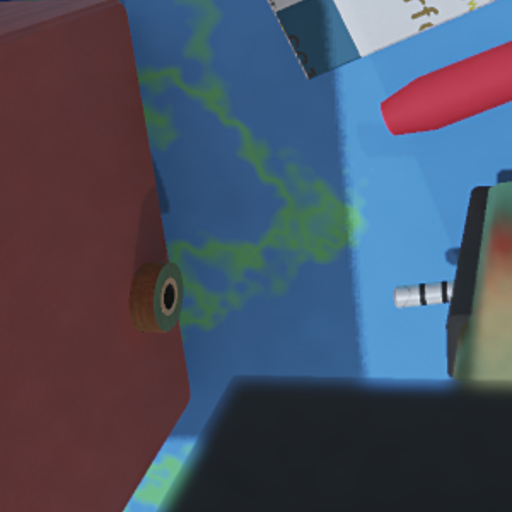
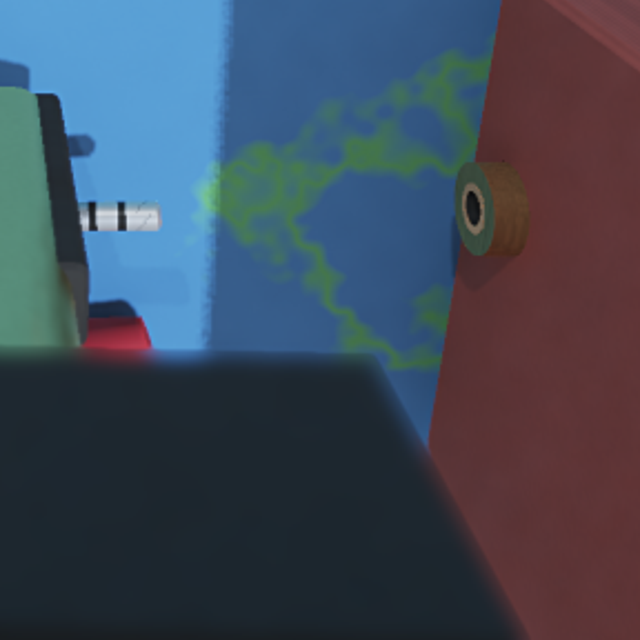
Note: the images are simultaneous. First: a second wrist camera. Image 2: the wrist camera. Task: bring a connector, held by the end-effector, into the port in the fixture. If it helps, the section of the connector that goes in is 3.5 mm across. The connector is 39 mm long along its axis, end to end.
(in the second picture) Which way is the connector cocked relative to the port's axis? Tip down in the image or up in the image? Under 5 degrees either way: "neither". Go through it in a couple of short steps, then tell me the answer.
Tip at (161, 215)
10 mm back along its center line: (78, 216)
If it were straight, that would be at (78, 215)
The difference has a component of 1.3 px down in the image
At about 8.35 px/mm, that's 1.3 / 8.35 = 0.2 mm
Its back end leans asin(0.2 / 10) = 1° that way, so its tip points up in the image
Answer: neither
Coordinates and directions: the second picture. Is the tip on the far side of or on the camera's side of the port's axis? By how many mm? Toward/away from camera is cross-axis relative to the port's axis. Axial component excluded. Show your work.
The second picture: tip at (161, 215), port at (473, 208)
The first picture: tip at (394, 297), port at (169, 296)
Let g be the gap along the axis, d the offset away from the second picture's camera, and s the offset downward in the second picture
s ≈ 1.2 mm
In the second picture it looks 34.0 mm out along the axis: 0.92 g + 0.38 d = 34.0
In the first picture it looks 0.9 mm across the axis (down is positive): -0.88 d - 0.47 s = 0.9
Solving: g = 37.6 mm, d = -1.7 mm
Answer: 1.7 mm to the camera's side
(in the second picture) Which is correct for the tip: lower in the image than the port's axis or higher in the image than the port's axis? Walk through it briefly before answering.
Tip at (161, 215), port at (473, 208)
Gap along the axis ≈ 37.5 mm
Pushed straight in, it lands at (480, 218)
Its miss has a component of 10.3 px down in the image
Scale that way ≈ 8.57 px/mm
Offset = 10.3 / 8.57 = 1.2 mm
Answer: Lower
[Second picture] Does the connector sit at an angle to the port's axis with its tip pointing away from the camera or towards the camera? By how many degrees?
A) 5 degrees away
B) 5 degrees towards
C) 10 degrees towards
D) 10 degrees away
B
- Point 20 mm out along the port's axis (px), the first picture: (290, 293)
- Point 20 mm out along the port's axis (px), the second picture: (304, 207)
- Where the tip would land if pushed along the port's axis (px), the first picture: (163, 302)
